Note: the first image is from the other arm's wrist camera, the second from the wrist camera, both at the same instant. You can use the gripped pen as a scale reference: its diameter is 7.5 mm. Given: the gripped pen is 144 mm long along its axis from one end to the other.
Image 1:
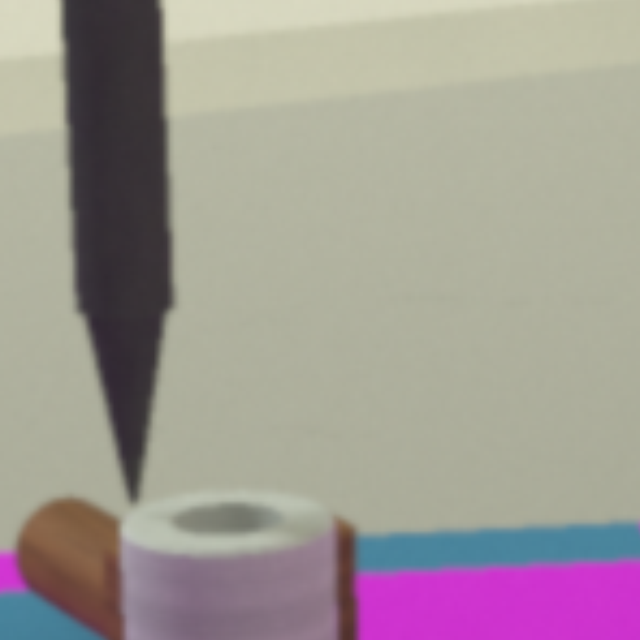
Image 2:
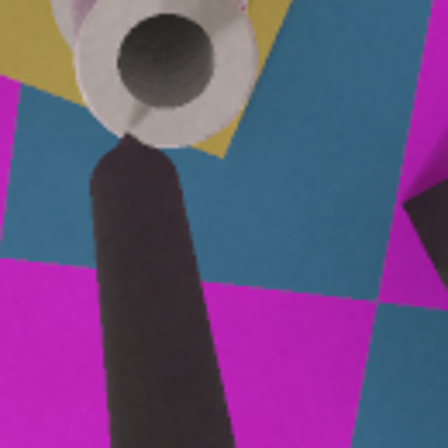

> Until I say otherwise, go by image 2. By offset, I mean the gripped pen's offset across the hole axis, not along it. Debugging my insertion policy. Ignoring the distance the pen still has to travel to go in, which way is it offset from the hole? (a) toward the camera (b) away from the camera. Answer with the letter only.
b
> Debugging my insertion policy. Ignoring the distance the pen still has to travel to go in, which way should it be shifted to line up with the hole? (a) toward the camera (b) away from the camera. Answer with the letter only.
a
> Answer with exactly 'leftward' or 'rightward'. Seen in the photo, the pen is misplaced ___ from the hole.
leftward
